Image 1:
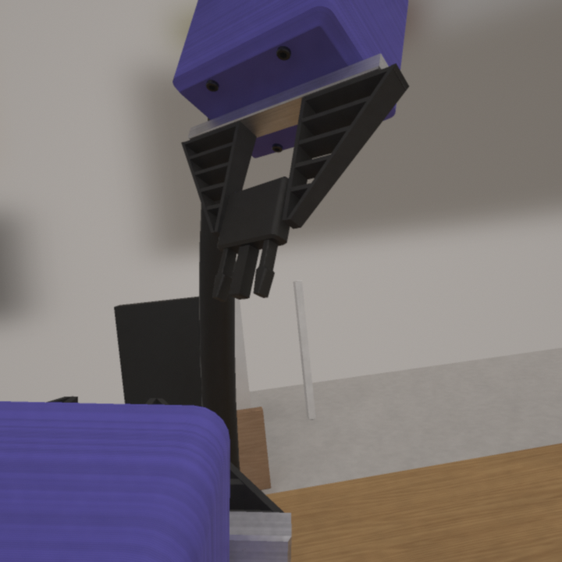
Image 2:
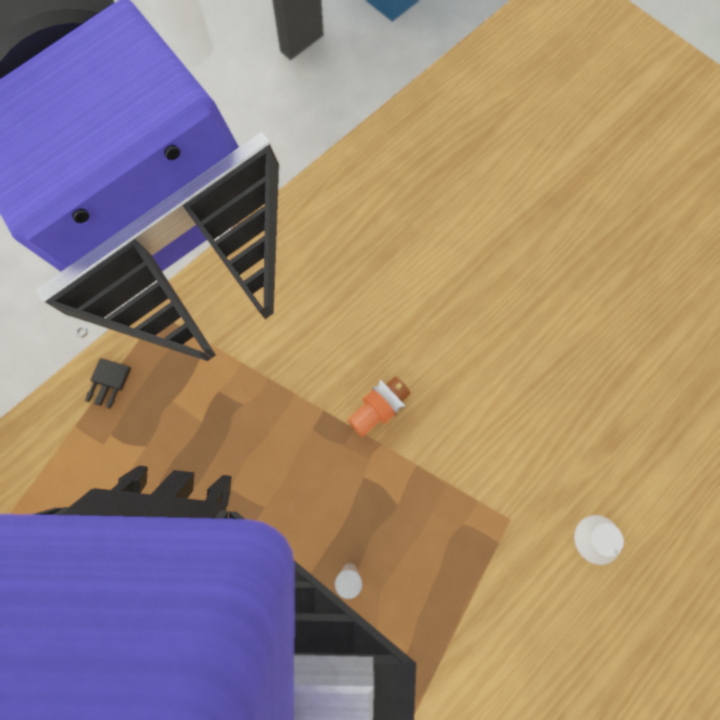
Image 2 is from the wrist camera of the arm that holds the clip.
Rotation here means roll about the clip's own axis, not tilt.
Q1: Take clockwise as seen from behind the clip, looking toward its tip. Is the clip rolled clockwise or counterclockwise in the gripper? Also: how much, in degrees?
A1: clockwise, 5 deg
